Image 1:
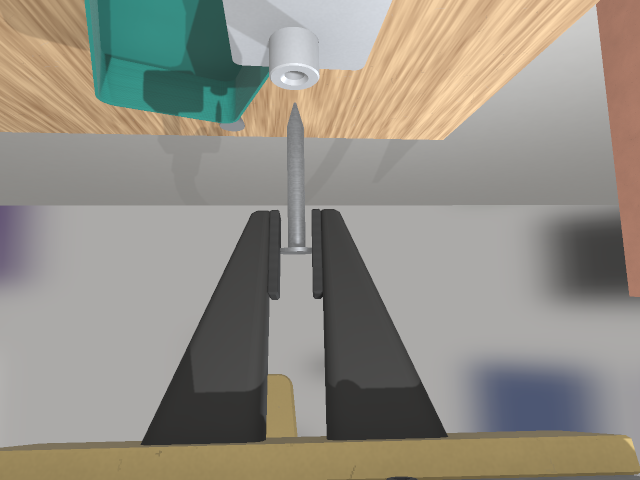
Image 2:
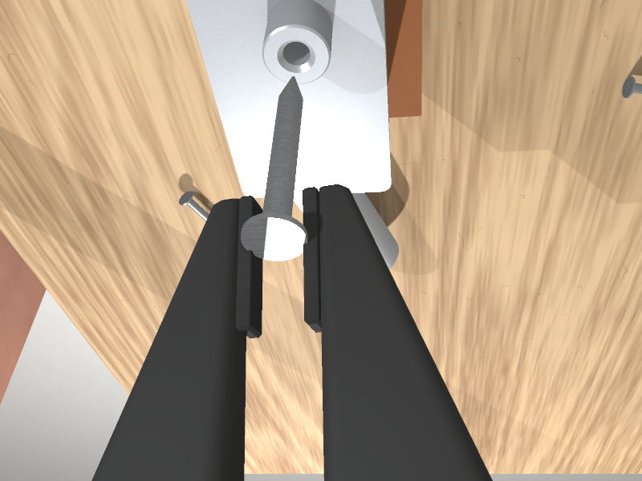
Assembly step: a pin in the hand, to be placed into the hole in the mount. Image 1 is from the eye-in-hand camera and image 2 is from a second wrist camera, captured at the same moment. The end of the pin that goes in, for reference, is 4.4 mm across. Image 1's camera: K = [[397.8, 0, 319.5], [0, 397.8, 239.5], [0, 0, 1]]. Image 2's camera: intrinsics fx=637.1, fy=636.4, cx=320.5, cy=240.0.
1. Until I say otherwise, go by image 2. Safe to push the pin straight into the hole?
Yes. It's lined up and straight, so guide it straight in.
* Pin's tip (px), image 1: (294, 103)
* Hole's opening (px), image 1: (294, 78)
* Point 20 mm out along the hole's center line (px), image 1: (295, 151)
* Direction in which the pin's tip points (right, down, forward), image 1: [-0.02, -0.99, 0.12]
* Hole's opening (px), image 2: (296, 56)
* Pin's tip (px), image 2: (293, 77)
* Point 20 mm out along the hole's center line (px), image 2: (287, 123)
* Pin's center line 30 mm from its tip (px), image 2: (279, 192)
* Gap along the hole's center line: 6.8 mm
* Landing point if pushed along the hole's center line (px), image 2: (296, 56)
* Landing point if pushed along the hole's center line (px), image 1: (294, 78)
